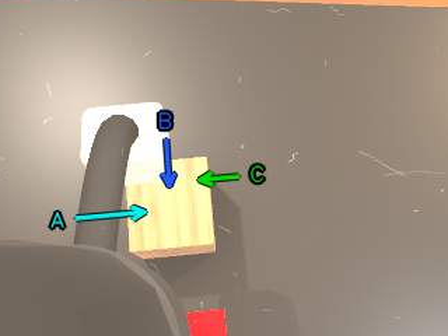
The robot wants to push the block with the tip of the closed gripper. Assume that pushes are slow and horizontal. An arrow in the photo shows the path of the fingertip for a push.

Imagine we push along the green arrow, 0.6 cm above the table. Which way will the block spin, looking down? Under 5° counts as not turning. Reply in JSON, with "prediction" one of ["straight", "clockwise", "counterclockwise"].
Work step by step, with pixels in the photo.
The push goes from [237, 176] to [199, 180].
In the photo, it goes mostly left.
The center of mass is at [173, 210]. Projected to the push's height, it's at [176, 215].
The push's line passes above the center of mass.
Pushing left, above the center of mass, turns it counterclockwise.
Answer: {"prediction": "counterclockwise"}
